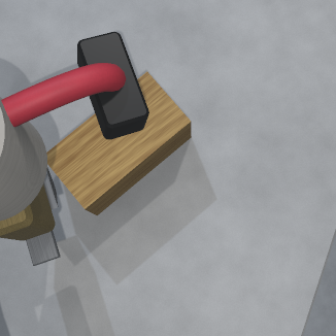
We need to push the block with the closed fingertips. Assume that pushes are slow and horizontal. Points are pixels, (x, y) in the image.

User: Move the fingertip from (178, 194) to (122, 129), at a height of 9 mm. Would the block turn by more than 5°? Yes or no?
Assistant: Yes
